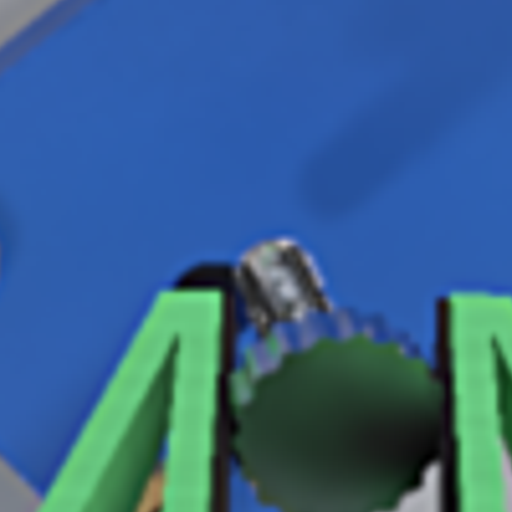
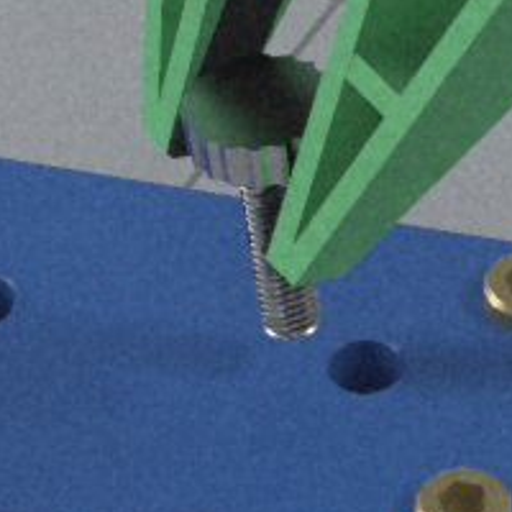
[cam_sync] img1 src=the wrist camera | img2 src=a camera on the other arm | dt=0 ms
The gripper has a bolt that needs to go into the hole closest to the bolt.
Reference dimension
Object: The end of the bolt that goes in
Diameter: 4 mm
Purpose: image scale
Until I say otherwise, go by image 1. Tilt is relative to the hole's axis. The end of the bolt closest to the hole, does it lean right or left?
It leans left.

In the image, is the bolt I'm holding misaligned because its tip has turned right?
No
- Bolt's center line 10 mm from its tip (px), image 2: [274, 202]
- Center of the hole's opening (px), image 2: [364, 364]

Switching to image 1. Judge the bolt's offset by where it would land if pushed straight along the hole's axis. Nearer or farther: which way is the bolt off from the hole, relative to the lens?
Nearer

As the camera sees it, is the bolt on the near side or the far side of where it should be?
the near side
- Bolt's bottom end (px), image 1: [273, 272]
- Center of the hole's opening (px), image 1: [213, 305]
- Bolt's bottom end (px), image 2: [291, 321]
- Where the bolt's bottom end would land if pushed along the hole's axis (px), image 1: [269, 243]
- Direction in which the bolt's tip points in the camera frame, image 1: [-0.17, -0.36, 0.92]
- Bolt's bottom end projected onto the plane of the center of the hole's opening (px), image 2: [295, 362]
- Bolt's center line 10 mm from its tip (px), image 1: [308, 355]
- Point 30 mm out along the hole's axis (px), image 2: [348, 21]
